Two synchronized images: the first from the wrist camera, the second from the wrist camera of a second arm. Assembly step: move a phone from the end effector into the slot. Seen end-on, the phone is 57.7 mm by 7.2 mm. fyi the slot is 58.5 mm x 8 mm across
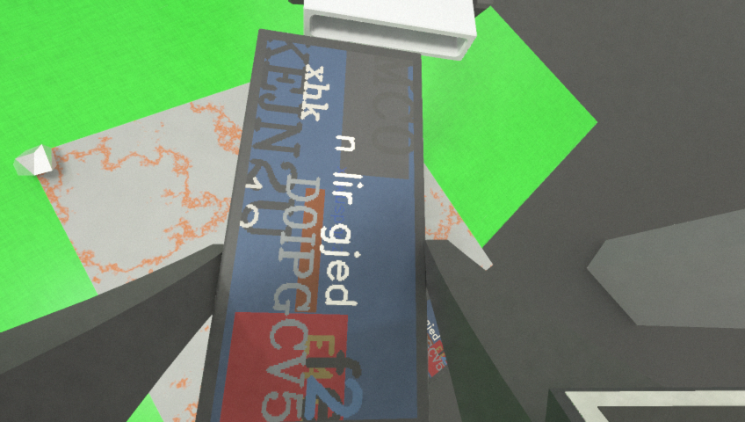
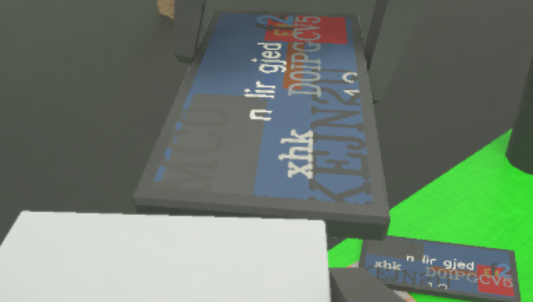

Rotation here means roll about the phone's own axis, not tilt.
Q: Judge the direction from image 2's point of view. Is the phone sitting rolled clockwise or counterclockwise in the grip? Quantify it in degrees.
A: Counterclockwise, 12°
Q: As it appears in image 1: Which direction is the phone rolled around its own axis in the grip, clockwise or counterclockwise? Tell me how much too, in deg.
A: Clockwise, 12°
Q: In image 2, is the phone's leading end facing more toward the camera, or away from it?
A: Toward
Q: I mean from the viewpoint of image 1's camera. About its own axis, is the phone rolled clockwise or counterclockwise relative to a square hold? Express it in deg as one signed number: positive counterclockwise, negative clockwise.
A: -12
